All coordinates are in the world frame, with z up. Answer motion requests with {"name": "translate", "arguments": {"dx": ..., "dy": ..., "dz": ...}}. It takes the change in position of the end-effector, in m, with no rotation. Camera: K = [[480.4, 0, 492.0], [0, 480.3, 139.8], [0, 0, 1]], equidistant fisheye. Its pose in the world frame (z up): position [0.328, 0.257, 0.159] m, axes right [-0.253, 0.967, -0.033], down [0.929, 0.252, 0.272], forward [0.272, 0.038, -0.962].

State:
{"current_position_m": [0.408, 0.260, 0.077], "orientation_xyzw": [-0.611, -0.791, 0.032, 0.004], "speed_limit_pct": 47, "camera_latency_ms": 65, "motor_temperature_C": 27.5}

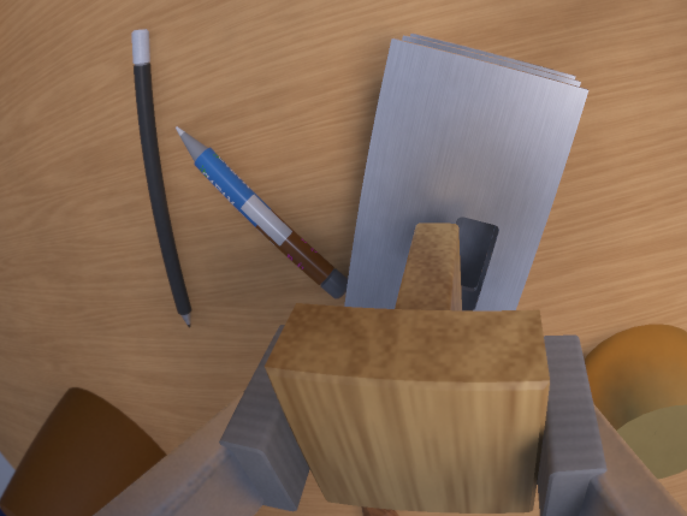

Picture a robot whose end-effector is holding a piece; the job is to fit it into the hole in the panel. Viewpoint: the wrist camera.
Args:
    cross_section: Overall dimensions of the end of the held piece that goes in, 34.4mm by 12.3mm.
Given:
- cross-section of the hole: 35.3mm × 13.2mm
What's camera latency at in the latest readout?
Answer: 65 ms
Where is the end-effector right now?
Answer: [0.408, 0.260, 0.077]
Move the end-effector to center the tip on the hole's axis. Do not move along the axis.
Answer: {"name": "translate", "arguments": {"dx": 0.001, "dy": 0.008, "dz": 0.000}}
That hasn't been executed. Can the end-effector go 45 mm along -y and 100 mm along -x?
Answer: {"name": "translate", "arguments": {"dx": -0.100, "dy": -0.045, "dz": 0.000}}
